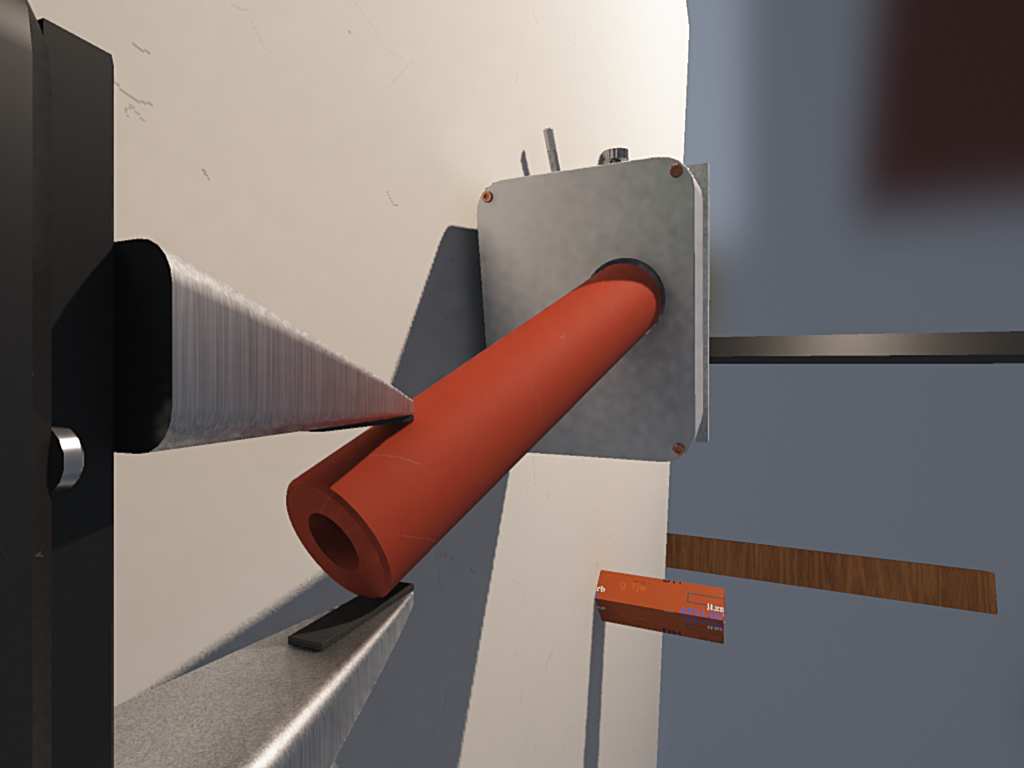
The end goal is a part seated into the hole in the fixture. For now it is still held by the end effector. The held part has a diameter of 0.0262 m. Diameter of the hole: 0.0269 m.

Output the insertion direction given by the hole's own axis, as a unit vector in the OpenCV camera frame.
[0.40, -0.19, 0.90]

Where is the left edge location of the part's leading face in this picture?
[590, 297]

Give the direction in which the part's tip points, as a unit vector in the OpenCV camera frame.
[0.55, -0.44, 0.71]

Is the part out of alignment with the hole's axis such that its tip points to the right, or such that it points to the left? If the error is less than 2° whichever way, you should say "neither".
right

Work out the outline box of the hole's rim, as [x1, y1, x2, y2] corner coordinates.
[586, 260, 662, 337]

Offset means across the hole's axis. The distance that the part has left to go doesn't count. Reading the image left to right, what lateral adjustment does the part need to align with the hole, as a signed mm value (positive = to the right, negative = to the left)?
-1 mm

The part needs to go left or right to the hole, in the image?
Left

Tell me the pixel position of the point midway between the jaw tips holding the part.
[400, 500]

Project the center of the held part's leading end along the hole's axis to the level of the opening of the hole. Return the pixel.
[627, 300]

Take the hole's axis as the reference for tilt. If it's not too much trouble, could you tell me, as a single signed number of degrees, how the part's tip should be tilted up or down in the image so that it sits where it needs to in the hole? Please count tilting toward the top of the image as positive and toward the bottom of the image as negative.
-17°

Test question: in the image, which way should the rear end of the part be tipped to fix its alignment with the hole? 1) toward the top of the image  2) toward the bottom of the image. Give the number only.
1

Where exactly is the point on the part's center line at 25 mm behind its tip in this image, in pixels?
[592, 327]

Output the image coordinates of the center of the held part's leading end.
[624, 300]

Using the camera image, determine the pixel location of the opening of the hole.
[623, 299]

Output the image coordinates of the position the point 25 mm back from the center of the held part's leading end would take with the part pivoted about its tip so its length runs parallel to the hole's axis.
[607, 304]
